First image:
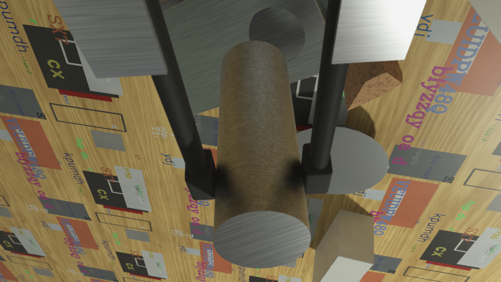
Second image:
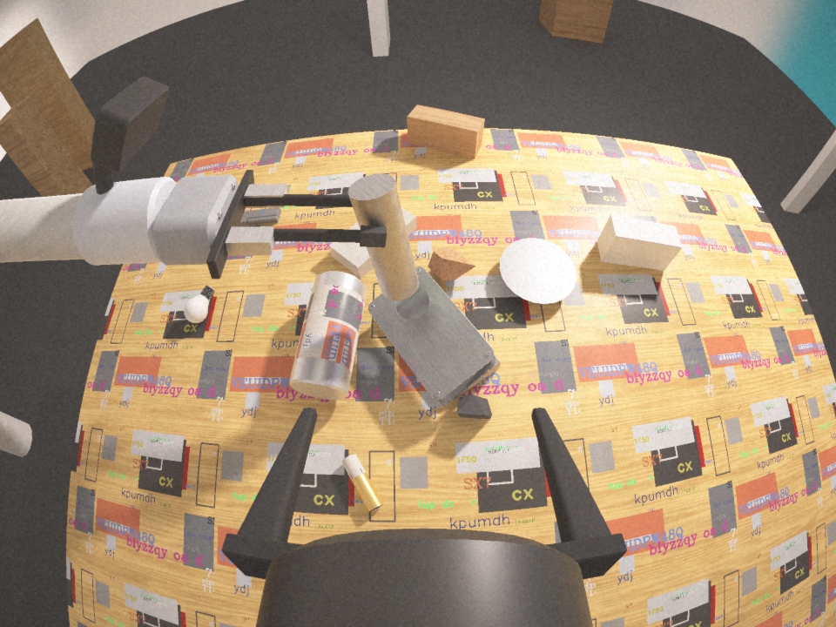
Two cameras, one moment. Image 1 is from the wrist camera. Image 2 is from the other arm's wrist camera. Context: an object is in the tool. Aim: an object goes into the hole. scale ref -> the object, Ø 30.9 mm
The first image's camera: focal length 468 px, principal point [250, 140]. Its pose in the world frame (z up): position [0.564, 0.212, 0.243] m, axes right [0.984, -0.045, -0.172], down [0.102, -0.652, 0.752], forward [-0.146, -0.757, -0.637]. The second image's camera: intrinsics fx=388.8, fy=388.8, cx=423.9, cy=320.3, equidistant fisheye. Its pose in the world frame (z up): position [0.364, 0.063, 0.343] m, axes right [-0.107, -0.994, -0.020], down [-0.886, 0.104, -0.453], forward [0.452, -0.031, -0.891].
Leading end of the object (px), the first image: [254, 69]
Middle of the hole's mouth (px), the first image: [275, 36]
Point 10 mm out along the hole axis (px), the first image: [270, 44]
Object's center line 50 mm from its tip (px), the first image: [257, 143]
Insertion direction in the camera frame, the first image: [0.30, -0.57, 0.76]
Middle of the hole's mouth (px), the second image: [412, 302]
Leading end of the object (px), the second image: [399, 285]
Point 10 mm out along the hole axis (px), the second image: [409, 298]
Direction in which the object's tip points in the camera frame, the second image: [0.15, 0.60, 0.78]
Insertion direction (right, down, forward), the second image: [0.22, 0.31, 0.92]
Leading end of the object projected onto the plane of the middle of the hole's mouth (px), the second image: [412, 302]
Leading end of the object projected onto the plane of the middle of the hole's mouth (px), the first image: [275, 36]
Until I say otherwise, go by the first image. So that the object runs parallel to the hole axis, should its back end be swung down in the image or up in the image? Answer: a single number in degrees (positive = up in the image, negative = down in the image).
6
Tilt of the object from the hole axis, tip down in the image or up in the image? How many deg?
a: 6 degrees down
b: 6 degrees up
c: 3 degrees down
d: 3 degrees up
b
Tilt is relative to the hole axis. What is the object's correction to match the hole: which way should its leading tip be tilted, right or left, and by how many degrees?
Right, 18 degrees
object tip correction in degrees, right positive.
18
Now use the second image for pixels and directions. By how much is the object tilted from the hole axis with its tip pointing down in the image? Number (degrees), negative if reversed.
19
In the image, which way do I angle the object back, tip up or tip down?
Tip up
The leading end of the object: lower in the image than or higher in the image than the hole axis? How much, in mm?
Lower, 0.1 mm
